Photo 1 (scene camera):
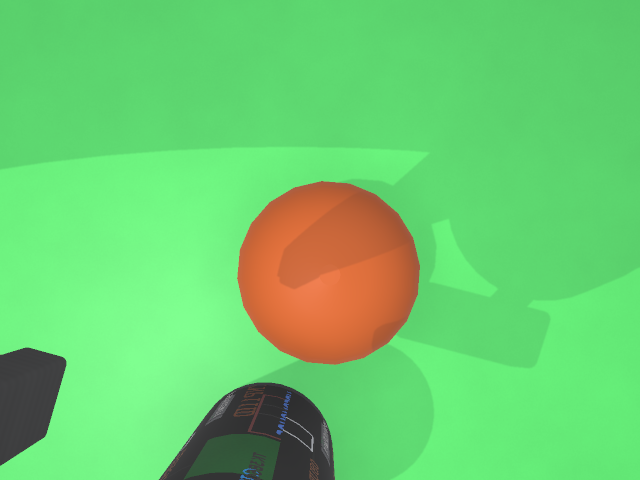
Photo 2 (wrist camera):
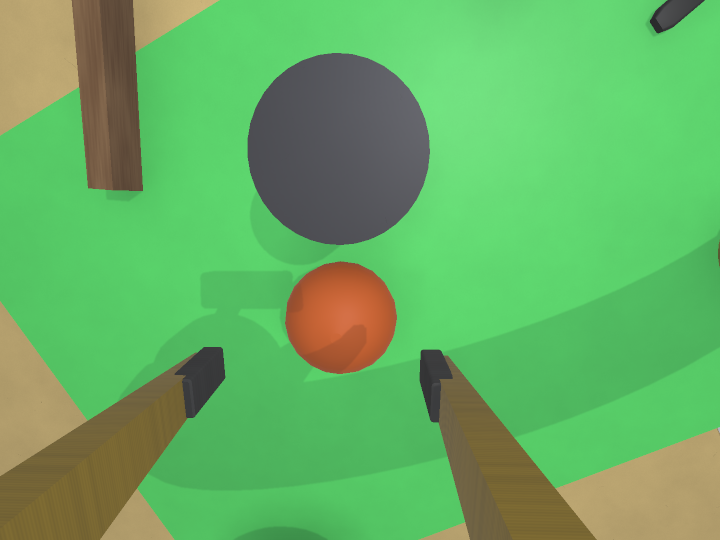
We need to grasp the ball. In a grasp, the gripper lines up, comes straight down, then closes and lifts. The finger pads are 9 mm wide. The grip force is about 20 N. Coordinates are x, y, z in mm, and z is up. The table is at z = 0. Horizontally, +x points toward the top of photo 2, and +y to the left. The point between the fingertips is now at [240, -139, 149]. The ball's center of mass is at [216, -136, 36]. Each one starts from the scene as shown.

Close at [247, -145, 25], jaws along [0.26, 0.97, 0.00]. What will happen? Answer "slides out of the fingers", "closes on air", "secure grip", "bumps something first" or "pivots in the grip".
slides out of the fingers

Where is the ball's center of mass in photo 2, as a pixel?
[341, 316]

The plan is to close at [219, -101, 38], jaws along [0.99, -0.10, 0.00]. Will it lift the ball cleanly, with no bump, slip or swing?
No

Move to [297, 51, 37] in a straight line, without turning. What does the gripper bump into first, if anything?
Nothing

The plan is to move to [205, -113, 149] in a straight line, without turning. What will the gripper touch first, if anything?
Nothing
